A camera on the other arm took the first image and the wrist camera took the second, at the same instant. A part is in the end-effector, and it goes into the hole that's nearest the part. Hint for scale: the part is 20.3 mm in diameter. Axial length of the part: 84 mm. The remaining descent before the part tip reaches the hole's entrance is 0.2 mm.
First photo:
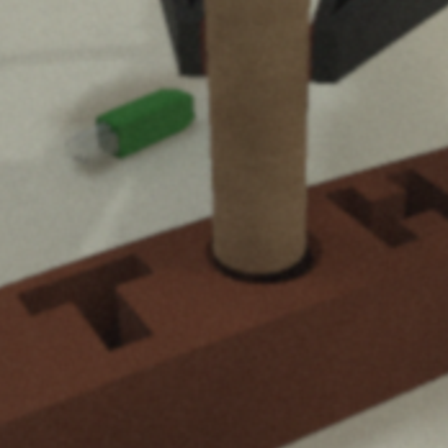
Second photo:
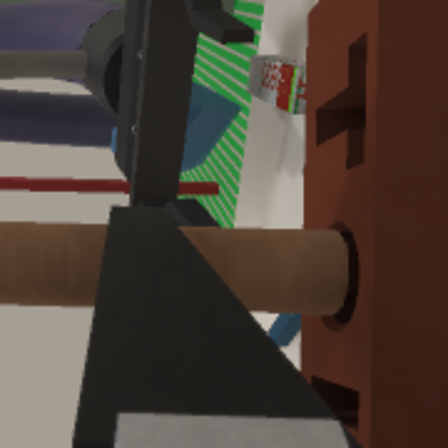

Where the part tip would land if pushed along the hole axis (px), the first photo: (259, 251)
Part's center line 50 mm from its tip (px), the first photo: (258, 43)
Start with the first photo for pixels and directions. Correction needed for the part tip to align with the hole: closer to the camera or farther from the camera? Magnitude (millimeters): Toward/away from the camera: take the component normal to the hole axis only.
Farther, 0.3 mm
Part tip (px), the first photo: (259, 250)
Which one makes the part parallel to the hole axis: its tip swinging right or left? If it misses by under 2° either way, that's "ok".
ok
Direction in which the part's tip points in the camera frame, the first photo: [-0.01, 0.72, 0.70]
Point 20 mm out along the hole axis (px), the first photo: (263, 173)
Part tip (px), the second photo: (335, 272)
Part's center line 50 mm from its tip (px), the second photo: (126, 266)
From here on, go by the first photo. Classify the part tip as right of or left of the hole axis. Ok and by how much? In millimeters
Left, 1.0 mm
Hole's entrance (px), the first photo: (263, 250)
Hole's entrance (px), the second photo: (335, 277)
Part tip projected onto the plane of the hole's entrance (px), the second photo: (335, 272)
